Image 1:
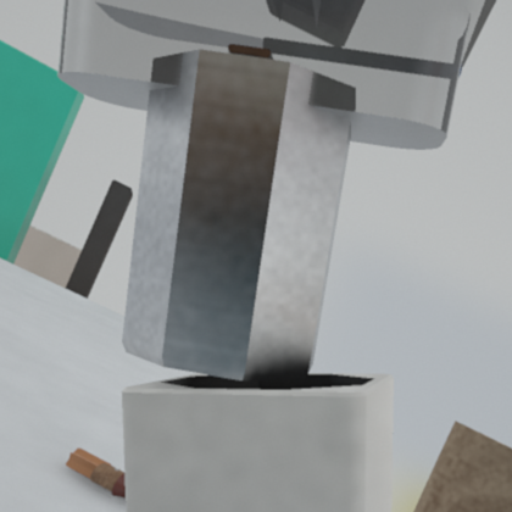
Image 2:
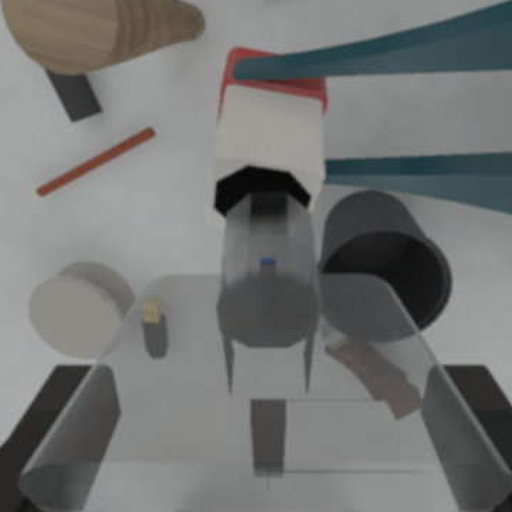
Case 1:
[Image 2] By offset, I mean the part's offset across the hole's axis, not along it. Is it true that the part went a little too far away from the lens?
Yes

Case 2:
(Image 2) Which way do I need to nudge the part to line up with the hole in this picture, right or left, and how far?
Left, 2.3 mm

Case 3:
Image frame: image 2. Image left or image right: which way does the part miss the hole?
Image right

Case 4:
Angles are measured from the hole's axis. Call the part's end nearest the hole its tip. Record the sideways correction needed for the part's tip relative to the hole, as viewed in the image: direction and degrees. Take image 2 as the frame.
Right, 2.3°

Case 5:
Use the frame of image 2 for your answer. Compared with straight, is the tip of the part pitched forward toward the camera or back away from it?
The tip is pitched back away from the camera.
